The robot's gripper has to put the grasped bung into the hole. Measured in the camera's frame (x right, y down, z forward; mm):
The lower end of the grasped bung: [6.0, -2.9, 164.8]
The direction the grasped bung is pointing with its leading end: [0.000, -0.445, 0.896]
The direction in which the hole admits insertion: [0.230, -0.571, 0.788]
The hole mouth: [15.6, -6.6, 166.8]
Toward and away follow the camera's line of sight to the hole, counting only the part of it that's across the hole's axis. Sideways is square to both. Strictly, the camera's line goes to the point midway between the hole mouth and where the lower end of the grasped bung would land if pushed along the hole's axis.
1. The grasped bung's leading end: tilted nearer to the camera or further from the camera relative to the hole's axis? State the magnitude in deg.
further, 12.4 deg

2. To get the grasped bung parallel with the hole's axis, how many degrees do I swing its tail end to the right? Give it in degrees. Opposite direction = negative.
-10.7

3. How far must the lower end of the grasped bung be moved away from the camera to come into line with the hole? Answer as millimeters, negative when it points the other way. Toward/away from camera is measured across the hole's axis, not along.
-4

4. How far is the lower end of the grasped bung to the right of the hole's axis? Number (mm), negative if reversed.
-8
